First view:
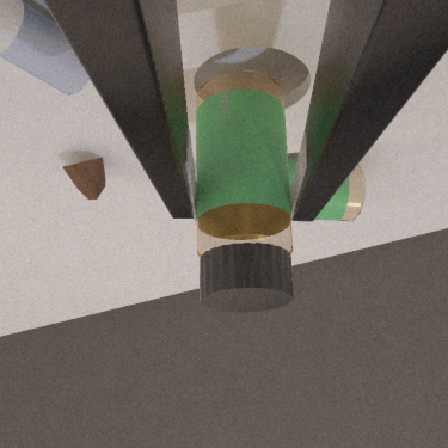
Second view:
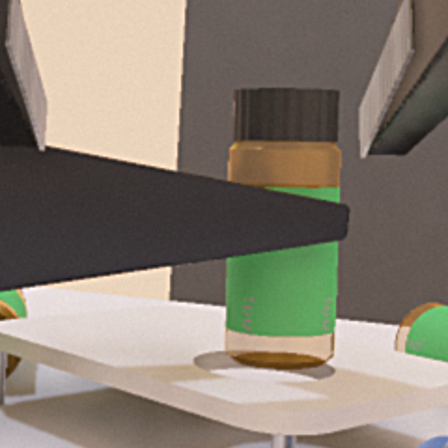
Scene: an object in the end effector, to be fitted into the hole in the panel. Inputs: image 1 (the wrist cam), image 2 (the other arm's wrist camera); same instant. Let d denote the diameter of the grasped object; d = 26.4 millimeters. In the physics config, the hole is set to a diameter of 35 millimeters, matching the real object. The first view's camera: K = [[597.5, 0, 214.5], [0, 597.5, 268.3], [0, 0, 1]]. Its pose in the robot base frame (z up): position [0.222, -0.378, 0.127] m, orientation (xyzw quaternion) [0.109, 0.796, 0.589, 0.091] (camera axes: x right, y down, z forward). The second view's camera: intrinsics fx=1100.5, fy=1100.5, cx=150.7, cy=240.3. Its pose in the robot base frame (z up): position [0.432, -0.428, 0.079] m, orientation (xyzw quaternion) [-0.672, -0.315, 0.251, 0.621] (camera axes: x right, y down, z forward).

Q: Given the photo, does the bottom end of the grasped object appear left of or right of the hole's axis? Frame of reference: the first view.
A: left

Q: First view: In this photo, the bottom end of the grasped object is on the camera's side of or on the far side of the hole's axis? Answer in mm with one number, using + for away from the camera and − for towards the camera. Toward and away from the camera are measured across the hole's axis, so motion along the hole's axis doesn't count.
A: 2

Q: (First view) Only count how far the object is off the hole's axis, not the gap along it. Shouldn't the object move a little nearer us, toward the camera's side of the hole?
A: Yes

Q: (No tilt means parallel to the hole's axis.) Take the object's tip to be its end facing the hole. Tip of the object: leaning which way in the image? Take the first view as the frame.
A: Left

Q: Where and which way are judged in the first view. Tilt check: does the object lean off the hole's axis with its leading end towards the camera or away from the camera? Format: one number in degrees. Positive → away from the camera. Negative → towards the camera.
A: 1

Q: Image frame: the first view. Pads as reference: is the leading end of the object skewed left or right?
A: left
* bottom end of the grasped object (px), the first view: (239, 93)
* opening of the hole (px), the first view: (252, 84)
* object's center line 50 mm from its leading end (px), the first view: (244, 248)
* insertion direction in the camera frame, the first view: [0.02, -0.96, 0.29]
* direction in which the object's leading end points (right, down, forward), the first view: [-0.02, -0.95, 0.31]
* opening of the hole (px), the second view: (263, 364)
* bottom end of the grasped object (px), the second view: (279, 360)
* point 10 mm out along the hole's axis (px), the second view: (266, 324)
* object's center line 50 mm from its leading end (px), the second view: (284, 153)
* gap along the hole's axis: 2 mm
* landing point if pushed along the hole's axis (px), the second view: (278, 367)
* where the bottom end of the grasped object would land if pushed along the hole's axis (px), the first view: (239, 87)
